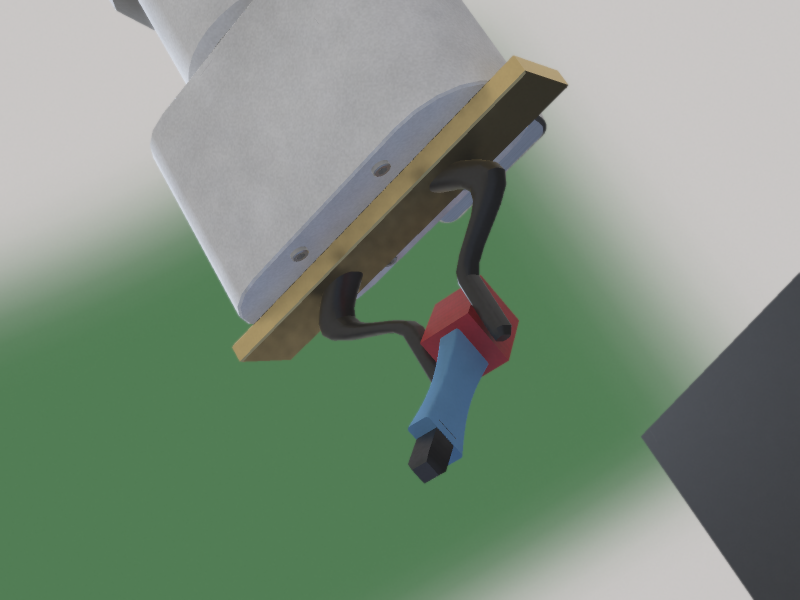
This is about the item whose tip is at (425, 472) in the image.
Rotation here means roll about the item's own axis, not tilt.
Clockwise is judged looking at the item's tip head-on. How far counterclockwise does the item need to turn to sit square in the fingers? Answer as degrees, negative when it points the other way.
8.9
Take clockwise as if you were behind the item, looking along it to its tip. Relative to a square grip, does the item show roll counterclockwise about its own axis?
yes
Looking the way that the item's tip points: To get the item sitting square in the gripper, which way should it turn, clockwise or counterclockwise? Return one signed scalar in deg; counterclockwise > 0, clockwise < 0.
-8.9
